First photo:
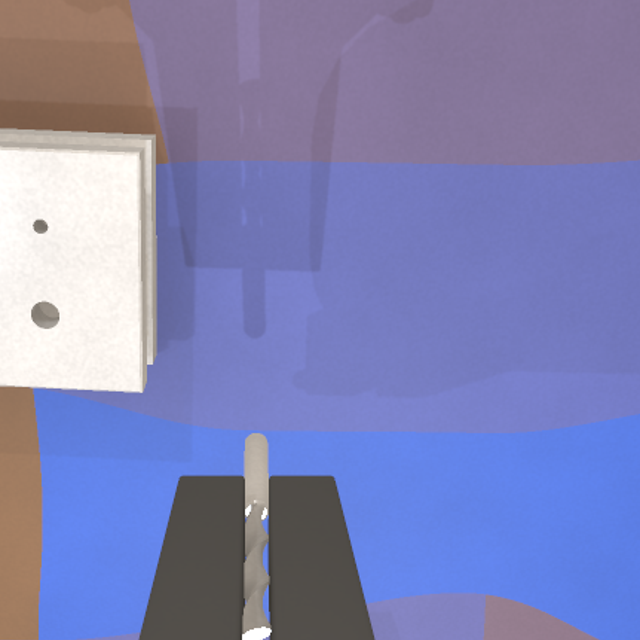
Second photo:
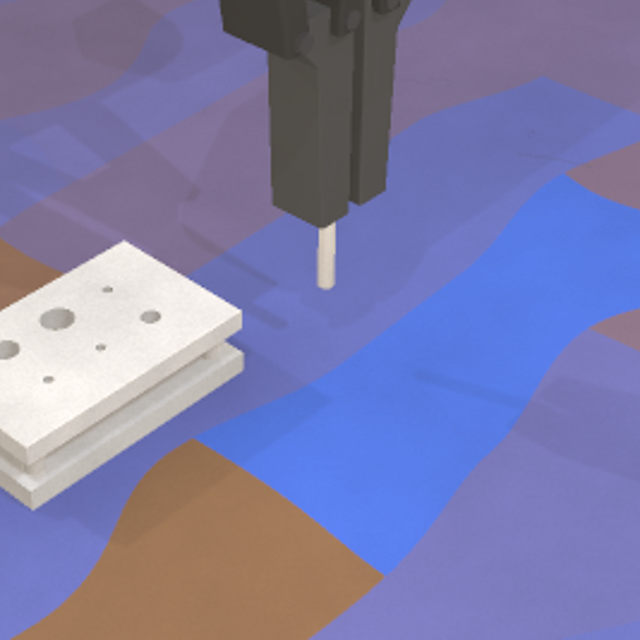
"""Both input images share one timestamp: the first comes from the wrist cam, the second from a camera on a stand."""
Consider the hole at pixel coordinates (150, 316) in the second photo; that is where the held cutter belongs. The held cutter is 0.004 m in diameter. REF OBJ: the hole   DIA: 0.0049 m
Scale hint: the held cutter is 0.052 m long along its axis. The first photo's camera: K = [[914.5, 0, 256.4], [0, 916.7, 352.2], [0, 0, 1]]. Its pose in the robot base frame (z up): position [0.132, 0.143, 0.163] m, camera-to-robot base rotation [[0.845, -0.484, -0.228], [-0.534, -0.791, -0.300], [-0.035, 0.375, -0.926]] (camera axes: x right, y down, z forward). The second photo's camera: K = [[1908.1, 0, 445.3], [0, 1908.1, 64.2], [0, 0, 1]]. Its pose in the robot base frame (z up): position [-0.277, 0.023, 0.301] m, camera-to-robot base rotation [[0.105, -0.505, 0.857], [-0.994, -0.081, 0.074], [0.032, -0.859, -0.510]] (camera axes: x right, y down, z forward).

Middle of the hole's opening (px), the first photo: (45, 315)
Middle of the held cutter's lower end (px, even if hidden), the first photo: (256, 442)
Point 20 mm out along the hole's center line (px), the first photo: (11, 360)
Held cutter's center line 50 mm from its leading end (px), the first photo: (256, 625)
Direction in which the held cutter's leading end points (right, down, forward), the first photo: [0.00, -0.37, 0.93]
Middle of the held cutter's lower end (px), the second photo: (325, 285)
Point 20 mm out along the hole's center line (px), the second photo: (146, 247)
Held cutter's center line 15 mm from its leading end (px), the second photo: (327, 233)
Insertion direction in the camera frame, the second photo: [-0.03, 0.86, 0.51]
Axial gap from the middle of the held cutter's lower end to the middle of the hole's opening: 0.02 cm
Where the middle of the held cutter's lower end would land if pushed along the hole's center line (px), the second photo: (325, 285)
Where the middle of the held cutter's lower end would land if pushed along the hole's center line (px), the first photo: (256, 441)

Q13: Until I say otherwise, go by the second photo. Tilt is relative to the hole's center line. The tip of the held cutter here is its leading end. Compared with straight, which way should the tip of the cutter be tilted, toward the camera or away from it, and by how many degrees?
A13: Away from the camera, 2°

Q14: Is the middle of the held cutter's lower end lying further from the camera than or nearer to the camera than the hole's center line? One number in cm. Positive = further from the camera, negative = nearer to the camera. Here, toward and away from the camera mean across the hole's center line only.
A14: 0.90

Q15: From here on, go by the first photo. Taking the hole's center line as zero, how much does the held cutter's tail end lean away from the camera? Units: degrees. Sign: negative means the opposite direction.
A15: -1

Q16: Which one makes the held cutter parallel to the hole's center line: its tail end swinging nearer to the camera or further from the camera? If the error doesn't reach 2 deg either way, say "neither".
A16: neither
